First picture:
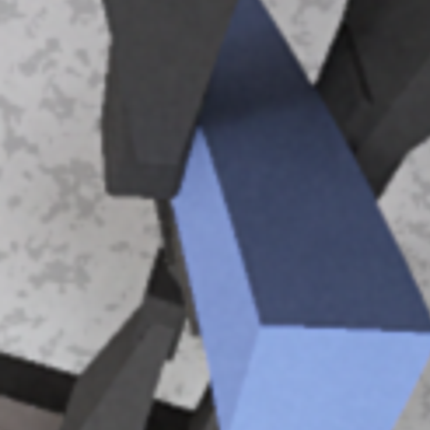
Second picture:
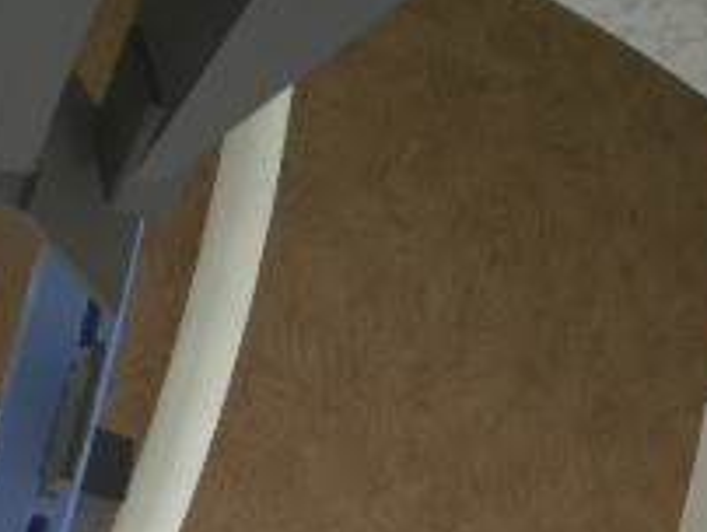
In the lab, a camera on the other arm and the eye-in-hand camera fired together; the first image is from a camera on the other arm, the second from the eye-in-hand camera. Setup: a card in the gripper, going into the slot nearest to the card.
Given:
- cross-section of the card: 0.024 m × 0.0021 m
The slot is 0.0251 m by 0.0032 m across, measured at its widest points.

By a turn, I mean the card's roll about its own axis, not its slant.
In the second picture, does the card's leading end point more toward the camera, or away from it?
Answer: away

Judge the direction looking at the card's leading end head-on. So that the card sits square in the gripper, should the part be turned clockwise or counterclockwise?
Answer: clockwise
